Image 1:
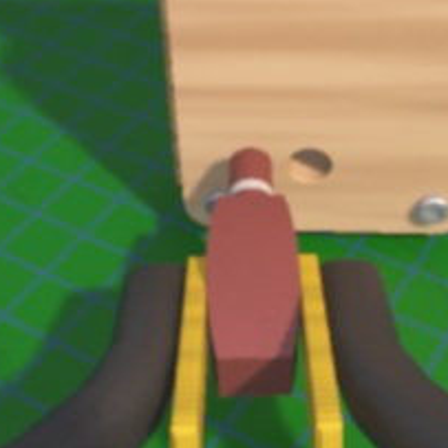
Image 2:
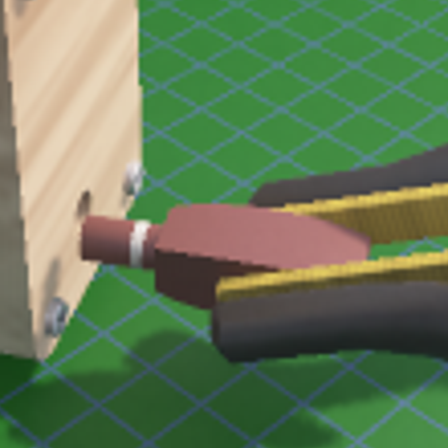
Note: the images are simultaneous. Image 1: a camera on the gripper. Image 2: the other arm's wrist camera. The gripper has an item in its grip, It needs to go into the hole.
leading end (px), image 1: [250, 162]
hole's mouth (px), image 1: [309, 165]
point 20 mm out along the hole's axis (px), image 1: [308, 273]
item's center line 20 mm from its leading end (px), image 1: [252, 275]
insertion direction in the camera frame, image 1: [0.05, -0.70, 0.72]
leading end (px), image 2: [85, 237]
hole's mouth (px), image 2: [82, 213]
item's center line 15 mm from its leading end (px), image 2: [204, 255]
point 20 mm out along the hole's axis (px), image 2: [232, 242]
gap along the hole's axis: 0.3 cm
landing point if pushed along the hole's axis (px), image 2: [59, 232]
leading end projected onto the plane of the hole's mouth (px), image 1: [251, 146]
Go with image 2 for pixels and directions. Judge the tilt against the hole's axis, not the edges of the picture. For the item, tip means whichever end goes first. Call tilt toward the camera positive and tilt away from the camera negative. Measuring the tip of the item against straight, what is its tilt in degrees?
+3.0°
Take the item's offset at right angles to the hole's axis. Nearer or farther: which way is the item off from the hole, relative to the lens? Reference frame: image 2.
Nearer
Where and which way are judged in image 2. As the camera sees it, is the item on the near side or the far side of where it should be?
the near side
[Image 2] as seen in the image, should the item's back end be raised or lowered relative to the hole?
it should be lowered.
